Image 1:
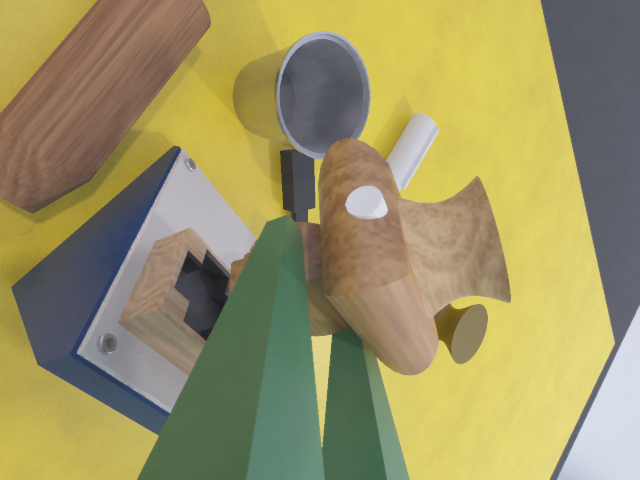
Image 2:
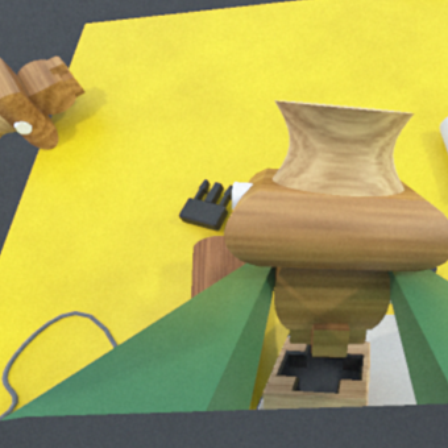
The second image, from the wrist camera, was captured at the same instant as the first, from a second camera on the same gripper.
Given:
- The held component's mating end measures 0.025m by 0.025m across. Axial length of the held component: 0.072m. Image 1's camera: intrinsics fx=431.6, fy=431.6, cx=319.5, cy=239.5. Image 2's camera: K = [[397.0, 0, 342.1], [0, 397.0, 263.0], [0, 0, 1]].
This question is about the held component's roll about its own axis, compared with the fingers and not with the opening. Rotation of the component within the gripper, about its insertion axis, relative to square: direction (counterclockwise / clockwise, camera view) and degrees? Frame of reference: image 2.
counterclockwise, 5°
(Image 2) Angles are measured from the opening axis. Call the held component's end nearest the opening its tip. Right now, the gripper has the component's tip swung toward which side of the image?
Left
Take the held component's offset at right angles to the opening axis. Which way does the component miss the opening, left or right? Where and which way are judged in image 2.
right
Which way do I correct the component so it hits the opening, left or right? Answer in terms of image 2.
left
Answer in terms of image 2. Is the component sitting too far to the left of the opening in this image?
No
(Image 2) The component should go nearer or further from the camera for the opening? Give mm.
Further, 3.1 mm.
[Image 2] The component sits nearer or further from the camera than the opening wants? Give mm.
Nearer, 3.1 mm.
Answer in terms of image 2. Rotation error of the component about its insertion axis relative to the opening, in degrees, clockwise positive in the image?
-12
